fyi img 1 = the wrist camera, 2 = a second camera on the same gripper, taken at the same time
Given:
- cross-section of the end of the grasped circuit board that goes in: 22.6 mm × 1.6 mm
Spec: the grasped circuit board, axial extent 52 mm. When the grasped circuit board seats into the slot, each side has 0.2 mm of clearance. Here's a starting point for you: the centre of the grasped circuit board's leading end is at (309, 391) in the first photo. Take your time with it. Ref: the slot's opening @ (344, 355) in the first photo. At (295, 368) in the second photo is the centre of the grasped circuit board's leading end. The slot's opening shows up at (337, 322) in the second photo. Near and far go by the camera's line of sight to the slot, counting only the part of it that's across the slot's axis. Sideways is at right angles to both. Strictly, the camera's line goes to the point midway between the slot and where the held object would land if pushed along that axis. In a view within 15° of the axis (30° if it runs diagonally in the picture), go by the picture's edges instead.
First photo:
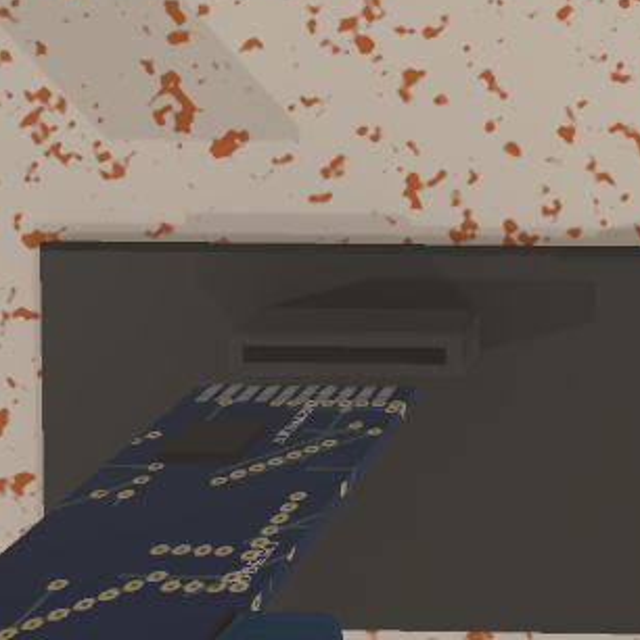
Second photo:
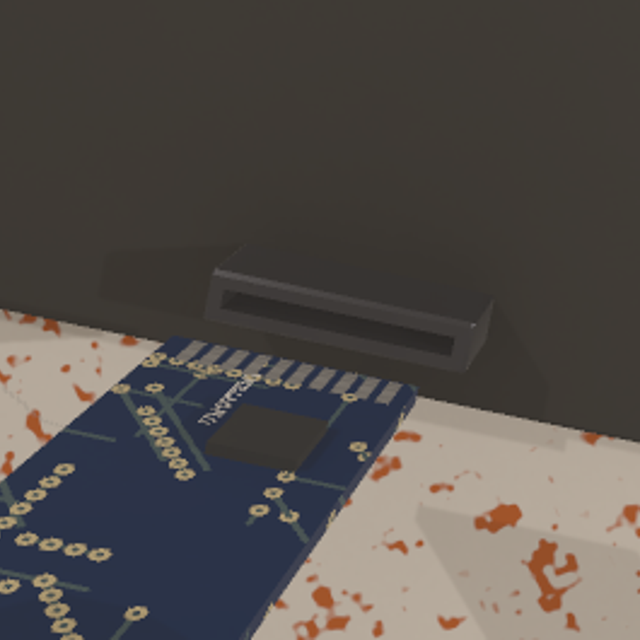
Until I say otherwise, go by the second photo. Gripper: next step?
It's lined up and straight, so guide it straight in.
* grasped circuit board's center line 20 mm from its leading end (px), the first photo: (210, 495)
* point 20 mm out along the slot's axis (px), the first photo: (260, 443)
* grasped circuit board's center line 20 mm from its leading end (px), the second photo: (180, 492)
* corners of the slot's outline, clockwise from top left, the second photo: (223, 289), (454, 337), (451, 356), (220, 308)
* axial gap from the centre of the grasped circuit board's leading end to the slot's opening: 9 mm
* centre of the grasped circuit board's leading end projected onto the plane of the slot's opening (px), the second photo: (336, 323)
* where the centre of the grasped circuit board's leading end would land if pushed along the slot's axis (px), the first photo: (345, 354)
